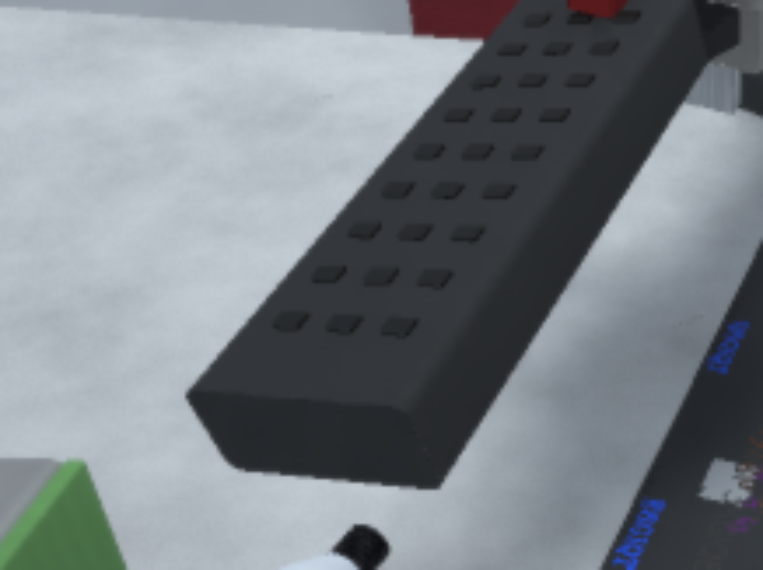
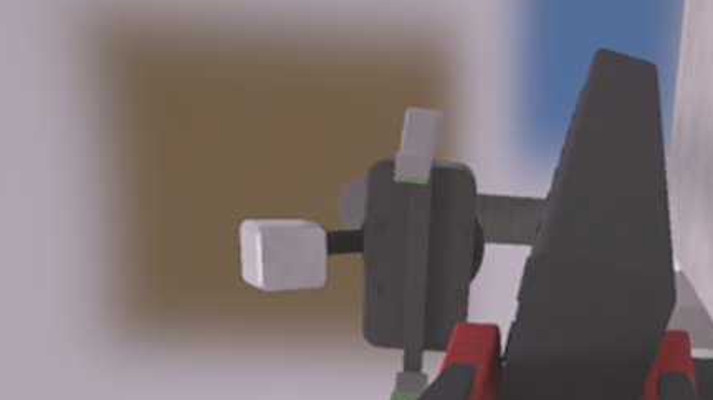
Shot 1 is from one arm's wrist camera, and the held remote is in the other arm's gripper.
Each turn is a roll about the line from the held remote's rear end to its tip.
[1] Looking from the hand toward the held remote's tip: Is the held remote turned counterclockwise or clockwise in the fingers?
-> Clockwise
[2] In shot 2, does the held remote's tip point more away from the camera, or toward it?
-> Away
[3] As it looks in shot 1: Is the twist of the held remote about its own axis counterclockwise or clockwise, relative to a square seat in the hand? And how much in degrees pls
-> Counterclockwise, 14°
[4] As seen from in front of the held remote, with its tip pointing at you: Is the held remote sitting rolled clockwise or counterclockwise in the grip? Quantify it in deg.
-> Counterclockwise, 14°
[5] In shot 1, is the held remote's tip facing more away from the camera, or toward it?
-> Toward
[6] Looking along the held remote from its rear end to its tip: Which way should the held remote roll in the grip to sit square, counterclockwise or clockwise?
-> Counterclockwise
